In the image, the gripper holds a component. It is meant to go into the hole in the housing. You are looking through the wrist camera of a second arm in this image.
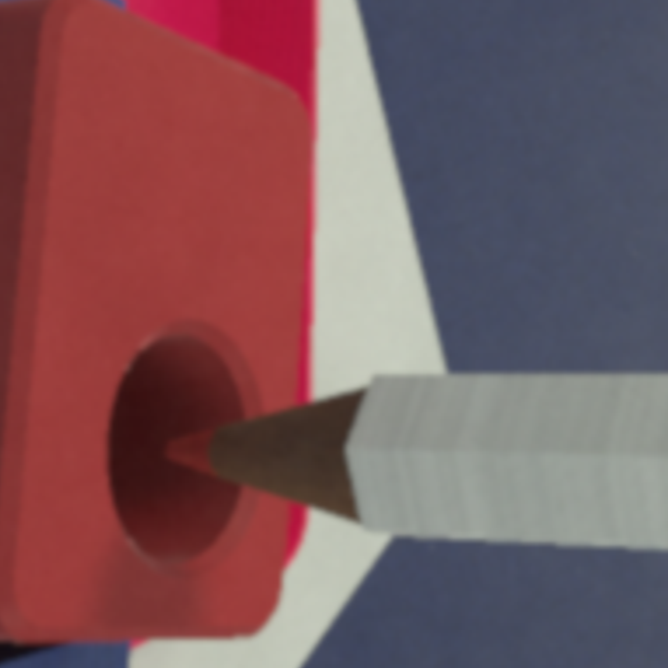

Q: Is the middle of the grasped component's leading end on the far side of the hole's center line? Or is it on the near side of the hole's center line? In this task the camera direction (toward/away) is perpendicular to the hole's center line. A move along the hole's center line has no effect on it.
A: near side

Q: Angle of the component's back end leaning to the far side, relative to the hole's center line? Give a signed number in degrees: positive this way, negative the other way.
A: 2.9

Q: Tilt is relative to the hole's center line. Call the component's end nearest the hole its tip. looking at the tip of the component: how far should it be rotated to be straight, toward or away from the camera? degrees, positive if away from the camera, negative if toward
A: +2.9°

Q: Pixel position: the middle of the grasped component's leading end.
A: (170, 450)

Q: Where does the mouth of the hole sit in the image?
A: (191, 448)

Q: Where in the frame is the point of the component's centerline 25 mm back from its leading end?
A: (559, 460)

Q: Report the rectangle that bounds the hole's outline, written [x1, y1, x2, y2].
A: [116, 333, 258, 563]

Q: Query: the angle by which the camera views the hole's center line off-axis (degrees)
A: 52.4°

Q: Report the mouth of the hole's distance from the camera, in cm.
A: 10.6 cm

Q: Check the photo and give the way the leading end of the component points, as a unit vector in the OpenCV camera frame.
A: [-0.90, 0.01, 0.44]

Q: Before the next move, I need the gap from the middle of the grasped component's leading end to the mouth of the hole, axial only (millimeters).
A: 0 mm

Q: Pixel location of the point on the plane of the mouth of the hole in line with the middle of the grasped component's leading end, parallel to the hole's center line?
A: (168, 450)
